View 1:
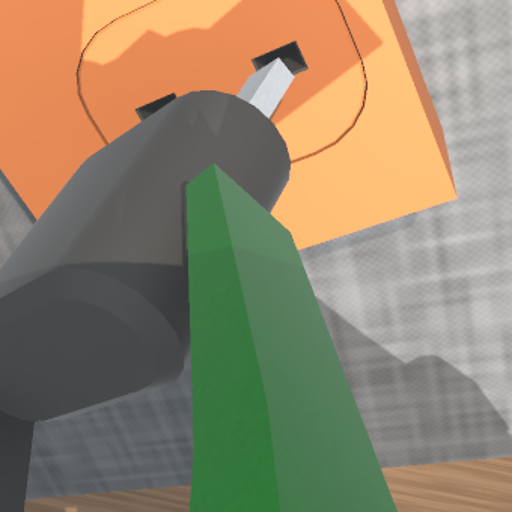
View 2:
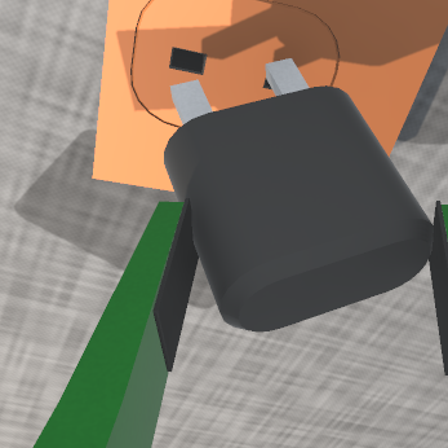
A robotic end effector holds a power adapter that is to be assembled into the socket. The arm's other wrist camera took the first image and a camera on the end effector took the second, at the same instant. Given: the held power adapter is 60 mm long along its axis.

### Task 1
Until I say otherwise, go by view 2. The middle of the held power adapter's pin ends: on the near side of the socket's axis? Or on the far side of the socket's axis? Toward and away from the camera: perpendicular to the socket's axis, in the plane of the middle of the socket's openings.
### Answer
Near side

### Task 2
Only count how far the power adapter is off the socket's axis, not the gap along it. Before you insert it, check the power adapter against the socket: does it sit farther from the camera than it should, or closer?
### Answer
Closer

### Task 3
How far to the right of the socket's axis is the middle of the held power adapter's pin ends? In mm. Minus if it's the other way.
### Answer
-0.8

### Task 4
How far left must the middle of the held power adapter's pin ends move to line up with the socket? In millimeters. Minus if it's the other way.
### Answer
-0.8

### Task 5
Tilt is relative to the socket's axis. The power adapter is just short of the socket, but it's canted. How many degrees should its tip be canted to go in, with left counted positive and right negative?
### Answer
-18°

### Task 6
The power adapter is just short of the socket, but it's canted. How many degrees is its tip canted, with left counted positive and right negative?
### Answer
+18°

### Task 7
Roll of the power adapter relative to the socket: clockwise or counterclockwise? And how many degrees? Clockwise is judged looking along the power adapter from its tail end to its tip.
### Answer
17 deg counterclockwise

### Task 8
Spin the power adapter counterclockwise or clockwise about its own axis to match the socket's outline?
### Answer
Clockwise

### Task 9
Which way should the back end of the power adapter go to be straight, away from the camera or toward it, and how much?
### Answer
Toward the camera, 7 degrees.

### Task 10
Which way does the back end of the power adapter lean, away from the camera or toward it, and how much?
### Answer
Away from the camera, 7 degrees.
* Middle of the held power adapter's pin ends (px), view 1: [225, 105]
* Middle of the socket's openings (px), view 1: [218, 89]
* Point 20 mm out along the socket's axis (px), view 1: [210, 154]
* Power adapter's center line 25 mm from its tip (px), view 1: [162, 197]
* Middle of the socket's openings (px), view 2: [235, 71]
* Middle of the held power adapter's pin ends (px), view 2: [232, 77]
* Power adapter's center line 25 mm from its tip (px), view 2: [269, 151]
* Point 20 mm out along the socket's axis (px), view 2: [235, 120]
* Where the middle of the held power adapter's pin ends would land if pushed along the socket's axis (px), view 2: [232, 67]
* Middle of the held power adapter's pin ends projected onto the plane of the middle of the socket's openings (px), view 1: [226, 91]
